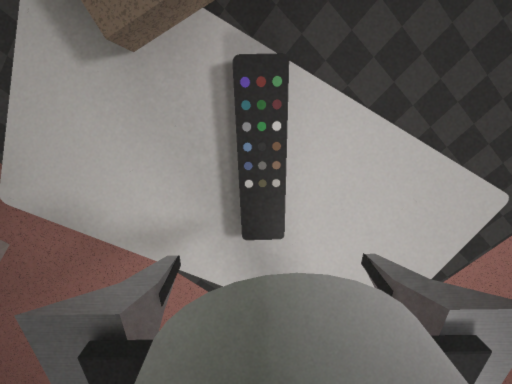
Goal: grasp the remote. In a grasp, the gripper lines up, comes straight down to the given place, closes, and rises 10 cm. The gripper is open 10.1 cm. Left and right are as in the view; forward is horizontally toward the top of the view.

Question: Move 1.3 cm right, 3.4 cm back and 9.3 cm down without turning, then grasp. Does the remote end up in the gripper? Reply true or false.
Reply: true
